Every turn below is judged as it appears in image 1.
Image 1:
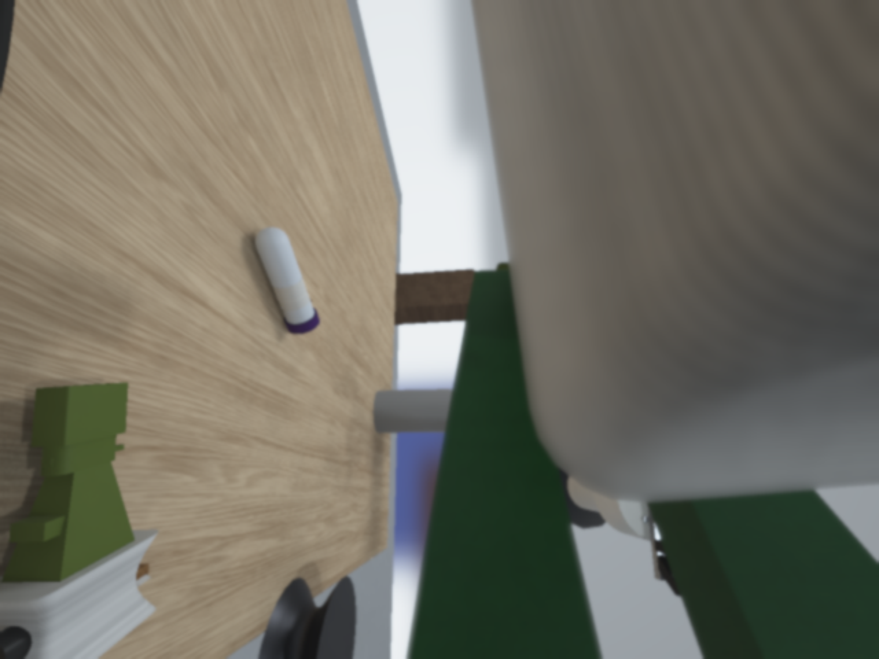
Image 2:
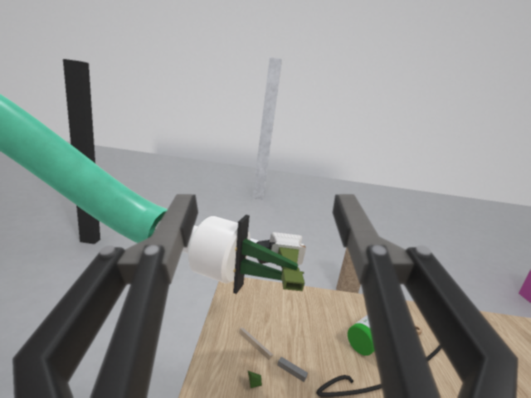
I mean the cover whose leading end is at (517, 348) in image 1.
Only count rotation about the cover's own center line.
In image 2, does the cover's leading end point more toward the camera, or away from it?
toward

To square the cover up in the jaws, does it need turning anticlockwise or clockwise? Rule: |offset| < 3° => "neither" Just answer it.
clockwise

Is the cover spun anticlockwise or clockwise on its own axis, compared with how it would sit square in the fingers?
anticlockwise
